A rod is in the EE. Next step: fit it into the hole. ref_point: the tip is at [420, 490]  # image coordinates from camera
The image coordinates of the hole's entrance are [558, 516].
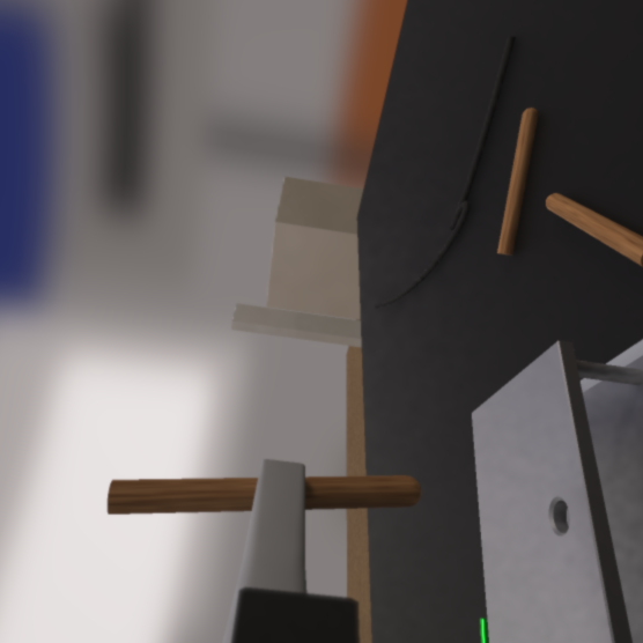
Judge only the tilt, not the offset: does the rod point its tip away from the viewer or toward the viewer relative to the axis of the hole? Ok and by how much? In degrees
4° away
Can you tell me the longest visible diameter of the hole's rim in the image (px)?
33
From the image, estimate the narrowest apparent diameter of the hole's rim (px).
17
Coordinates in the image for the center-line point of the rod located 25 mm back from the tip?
[325, 492]
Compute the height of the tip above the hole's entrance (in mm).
39
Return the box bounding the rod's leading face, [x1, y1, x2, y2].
[417, 483, 422, 498]
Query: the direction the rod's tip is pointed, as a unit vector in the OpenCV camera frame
[0.98, 0.04, 0.17]
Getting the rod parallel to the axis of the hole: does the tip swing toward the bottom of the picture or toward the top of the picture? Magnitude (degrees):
7° down
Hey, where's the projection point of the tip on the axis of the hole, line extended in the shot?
[417, 499]
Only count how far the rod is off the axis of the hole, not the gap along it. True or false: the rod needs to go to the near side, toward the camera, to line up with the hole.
False
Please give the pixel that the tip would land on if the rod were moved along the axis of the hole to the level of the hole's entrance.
[563, 507]
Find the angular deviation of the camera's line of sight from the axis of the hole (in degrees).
59
